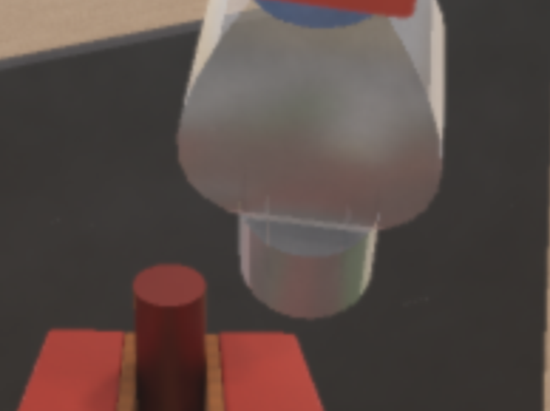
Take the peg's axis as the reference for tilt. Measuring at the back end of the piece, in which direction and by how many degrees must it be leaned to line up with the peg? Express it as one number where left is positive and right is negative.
-2°
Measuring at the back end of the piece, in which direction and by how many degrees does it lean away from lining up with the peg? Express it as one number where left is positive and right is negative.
+2°
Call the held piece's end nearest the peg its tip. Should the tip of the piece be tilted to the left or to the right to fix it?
The tip should be tilted to the left.
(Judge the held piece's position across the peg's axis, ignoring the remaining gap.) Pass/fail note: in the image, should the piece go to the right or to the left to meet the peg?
To the left
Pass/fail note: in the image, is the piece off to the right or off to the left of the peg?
Off to the right
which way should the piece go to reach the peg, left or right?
left
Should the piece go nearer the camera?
No
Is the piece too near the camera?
Yes
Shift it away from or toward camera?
Away
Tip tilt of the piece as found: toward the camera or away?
As found, the tip is tilted 25° away from the camera.
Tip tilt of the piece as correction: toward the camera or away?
As correction, the tip should be tilted 25° toward the camera.
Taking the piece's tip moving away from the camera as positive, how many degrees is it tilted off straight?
25°
